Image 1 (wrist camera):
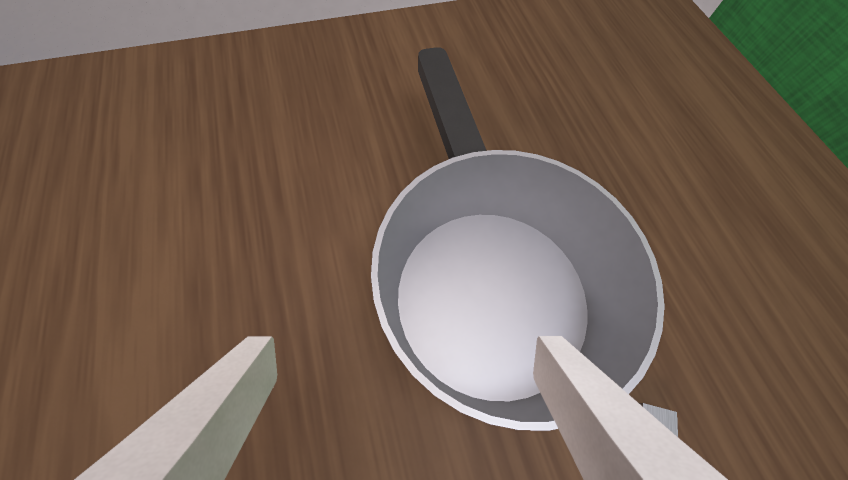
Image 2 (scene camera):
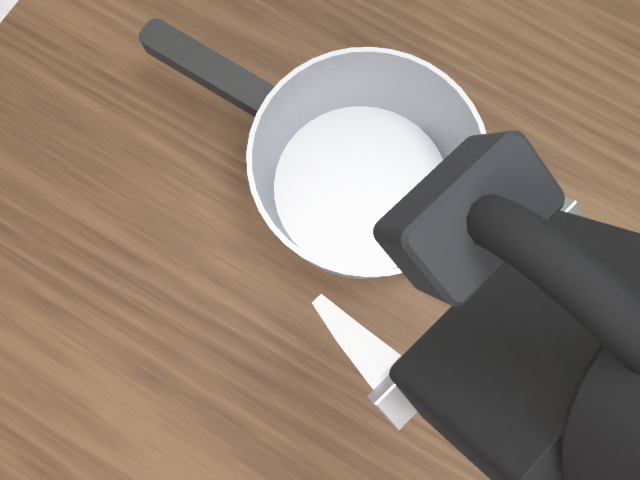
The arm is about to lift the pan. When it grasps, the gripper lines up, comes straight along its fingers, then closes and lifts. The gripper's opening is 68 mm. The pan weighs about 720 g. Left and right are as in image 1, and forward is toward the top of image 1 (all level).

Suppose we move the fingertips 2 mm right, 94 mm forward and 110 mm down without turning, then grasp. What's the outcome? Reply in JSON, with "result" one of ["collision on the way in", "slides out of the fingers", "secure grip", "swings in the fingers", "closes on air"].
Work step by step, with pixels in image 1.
Open fingertips: (359, 226) and (465, 227)
Their height above the table: 44 mm
Way in: clear.
The fingers overlap it by 35 mm from their tips.
Width at the pads: 16 mm
Once gripped, the pads press on it about 10° from head-on.
Weight: about 720 g
Center of mass: (496, 281)
That's more twist than the pads can resist.
Answer: {"result": "swings in the fingers"}
